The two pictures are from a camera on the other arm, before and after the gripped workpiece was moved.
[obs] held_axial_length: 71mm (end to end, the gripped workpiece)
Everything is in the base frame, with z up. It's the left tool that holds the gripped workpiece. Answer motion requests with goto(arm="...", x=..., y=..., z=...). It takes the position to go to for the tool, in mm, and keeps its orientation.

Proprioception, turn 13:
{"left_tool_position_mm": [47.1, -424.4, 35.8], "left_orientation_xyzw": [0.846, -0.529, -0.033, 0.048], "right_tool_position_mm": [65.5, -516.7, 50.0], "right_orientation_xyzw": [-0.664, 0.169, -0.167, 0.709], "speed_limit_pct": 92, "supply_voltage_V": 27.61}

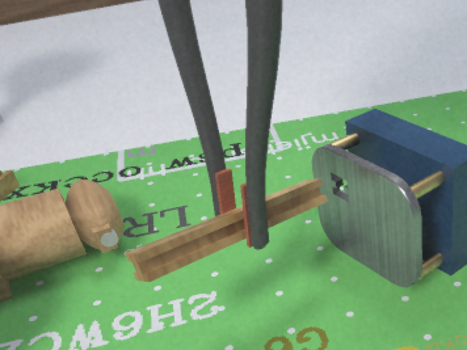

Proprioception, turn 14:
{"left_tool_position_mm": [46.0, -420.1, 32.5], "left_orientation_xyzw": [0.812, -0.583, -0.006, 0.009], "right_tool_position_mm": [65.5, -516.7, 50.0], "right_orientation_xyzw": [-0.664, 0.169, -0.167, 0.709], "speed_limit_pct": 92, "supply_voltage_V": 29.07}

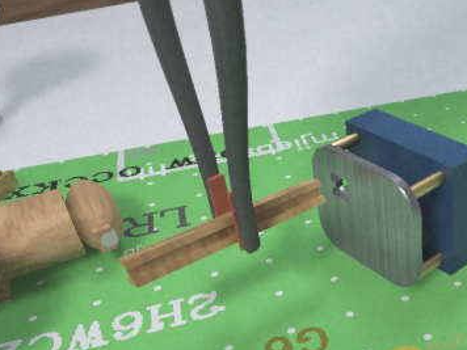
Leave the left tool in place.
goto(arm="left", x=46.0, y=-420.1, z=32.5)

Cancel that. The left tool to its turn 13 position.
goto(arm="left", x=47.1, y=-424.4, z=35.8)

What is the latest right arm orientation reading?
[-0.664, 0.169, -0.167, 0.709]
